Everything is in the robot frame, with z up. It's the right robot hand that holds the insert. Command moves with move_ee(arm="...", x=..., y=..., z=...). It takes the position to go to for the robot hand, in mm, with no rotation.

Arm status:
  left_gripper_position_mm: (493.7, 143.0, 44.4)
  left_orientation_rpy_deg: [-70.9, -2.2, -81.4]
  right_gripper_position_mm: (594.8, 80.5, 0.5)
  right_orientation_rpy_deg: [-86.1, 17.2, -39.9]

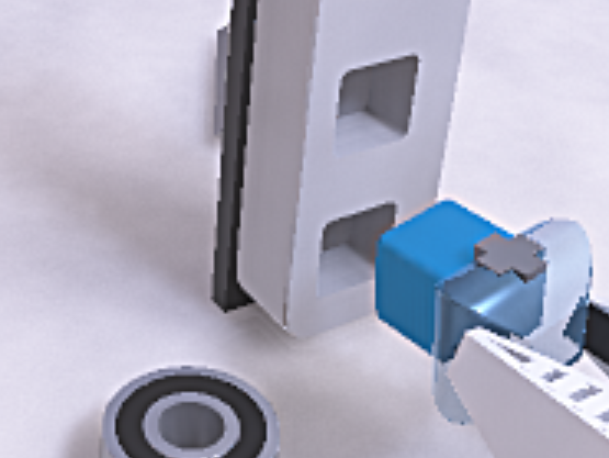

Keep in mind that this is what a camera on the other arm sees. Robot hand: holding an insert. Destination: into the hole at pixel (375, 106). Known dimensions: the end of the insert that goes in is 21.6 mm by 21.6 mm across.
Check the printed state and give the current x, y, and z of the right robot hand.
(594.8, 80.5, 0.5)
